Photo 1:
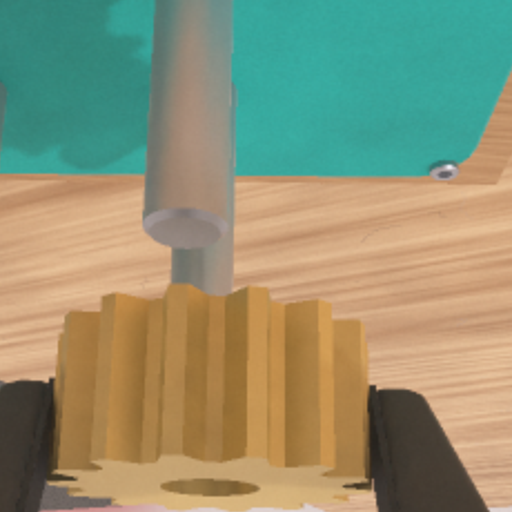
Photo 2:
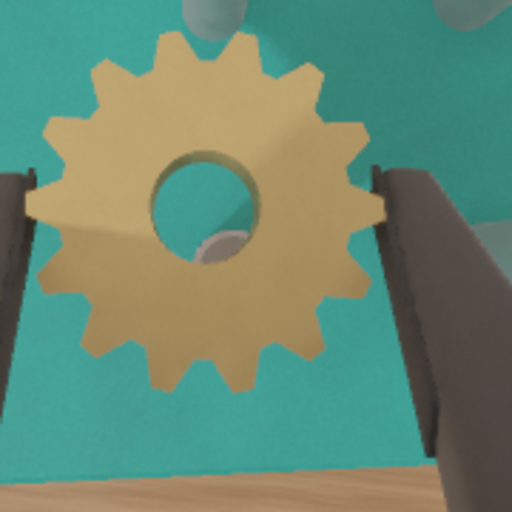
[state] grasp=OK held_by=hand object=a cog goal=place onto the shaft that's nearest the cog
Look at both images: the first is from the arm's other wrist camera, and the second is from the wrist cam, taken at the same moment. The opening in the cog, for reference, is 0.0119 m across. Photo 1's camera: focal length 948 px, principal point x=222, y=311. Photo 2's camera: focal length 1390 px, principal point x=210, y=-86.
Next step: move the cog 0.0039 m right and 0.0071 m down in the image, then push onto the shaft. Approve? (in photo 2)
Yes. It's already straight, so go ahead.
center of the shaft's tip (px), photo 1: x=185, y=233
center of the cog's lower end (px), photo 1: x=213, y=340
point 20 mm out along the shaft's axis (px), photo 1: x=178, y=391
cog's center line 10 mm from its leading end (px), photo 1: x=211, y=418
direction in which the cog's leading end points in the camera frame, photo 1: [0.02, -0.94, 0.34]
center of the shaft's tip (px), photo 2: x=233, y=272
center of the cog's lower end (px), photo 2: x=203, y=212
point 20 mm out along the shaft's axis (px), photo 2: x=238, y=275
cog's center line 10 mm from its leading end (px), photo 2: x=204, y=209
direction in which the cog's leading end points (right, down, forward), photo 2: [-0.01, 0.25, 0.97]
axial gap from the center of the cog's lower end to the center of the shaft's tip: 0.0112 m
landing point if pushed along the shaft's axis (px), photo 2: x=203, y=215
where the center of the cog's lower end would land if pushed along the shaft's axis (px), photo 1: x=215, y=258
